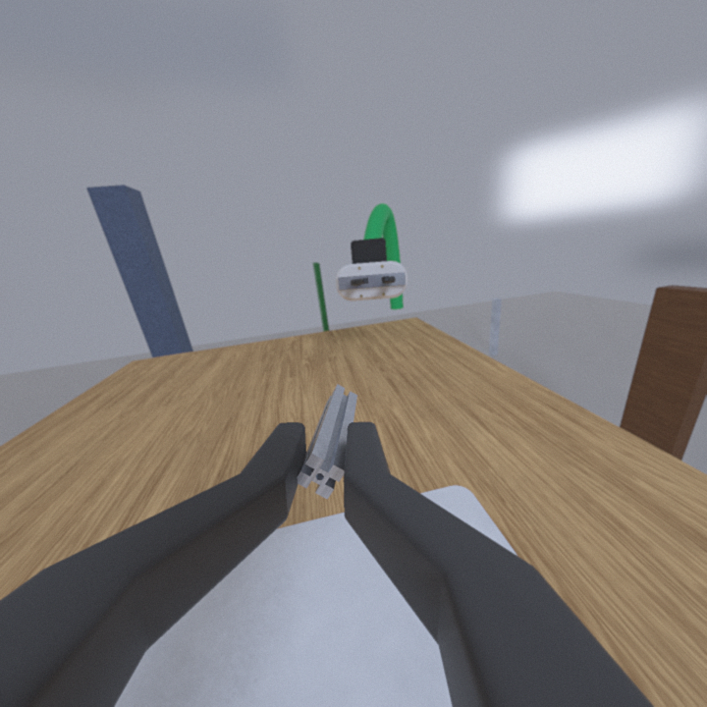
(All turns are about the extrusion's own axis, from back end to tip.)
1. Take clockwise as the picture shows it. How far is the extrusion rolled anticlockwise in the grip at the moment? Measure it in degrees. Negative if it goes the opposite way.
-30

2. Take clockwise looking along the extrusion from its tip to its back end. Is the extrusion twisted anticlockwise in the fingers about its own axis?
yes
